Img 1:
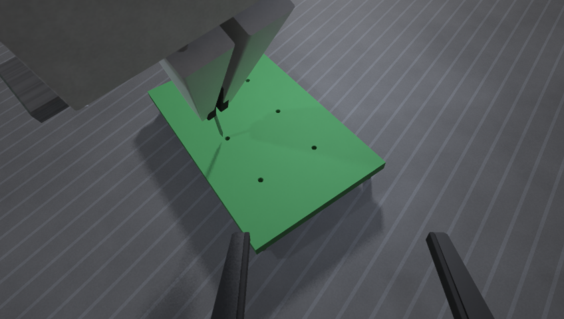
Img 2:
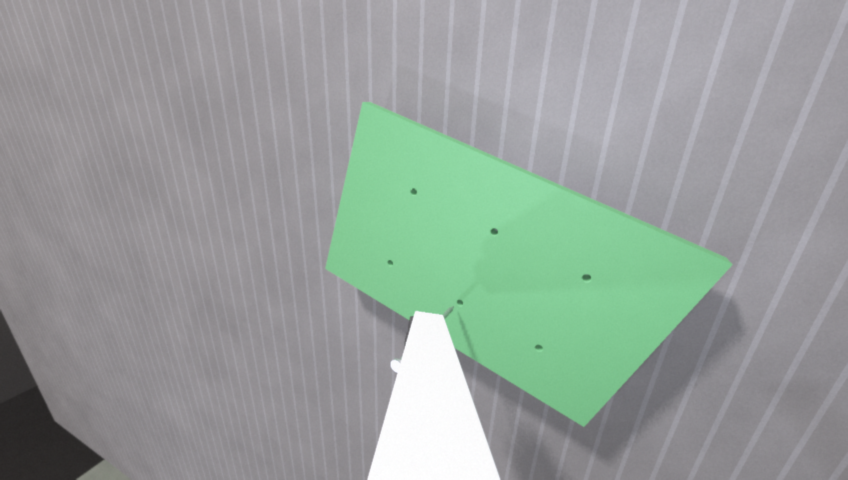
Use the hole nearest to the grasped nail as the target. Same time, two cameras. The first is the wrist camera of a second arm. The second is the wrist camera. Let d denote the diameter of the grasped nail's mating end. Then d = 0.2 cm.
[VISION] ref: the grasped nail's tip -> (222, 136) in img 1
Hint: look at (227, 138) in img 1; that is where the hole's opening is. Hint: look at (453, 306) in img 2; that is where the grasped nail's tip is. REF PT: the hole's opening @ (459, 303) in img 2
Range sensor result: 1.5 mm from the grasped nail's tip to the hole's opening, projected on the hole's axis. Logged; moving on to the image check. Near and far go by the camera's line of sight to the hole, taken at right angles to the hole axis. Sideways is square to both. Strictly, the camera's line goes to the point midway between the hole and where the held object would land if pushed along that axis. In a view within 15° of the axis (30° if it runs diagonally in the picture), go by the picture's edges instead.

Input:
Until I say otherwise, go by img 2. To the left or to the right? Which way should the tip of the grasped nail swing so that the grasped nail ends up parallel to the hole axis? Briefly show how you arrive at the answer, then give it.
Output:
Tip at (453, 306)
30 mm back along its center line: (418, 343)
If it were straight, that would be at (424, 347)
The difference has a component of 7.6 px to the left
At about 2.89 px/mm, that's 7.6 / 2.89 = 2.6 mm
Its rear end leans asin(2.6 / 30) = 5° that way, so its tip points to the right
=> left

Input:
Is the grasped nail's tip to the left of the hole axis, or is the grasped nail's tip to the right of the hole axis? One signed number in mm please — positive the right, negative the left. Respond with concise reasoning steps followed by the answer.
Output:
Tip at (453, 306), hole at (459, 303)
Gap along the axis ≈ 1.5 mm
Pushed straight in, it lands at (455, 304)
Its miss has a component of 3.1 px to the left
Scale that way ≈ 2.38 px/mm
Offset = 3.1 / 2.38 = 1.3 mm
=> -1.3

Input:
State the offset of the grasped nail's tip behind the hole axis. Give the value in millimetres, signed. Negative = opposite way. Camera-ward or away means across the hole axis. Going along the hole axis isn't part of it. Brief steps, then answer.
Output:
Img 2: tip at (453, 306), hole at (459, 303)
Img 1: tip at (222, 136), hole at (227, 138)
Let g be the gap along the axis, d the offset away from img 2's camera, and s the offset to the right in img 2
s ≈ -1.3 mm
In img 2 it looks 2.6 mm out along the axis: 0.57 g + 0.82 d + 0.01 s = 2.6
In img 1 it looks 1.7 mm out along the axis: 0.66 g - 0.13 d - 0.74 s = 1.7
Solving: g = 1.5 mm, d = 2.1 mm
=> +2.1

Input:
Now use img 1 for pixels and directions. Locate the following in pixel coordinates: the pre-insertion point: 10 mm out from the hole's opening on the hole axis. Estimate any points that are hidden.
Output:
(224, 127)

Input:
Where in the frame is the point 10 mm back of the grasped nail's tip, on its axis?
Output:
(218, 124)

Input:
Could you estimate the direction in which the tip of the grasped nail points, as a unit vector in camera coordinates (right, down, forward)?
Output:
[0.11, 0.64, 0.76]

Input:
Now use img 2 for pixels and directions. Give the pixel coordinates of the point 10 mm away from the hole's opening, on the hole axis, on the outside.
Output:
(451, 314)

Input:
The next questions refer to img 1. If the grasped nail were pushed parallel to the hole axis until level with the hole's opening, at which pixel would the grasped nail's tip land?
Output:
(223, 138)
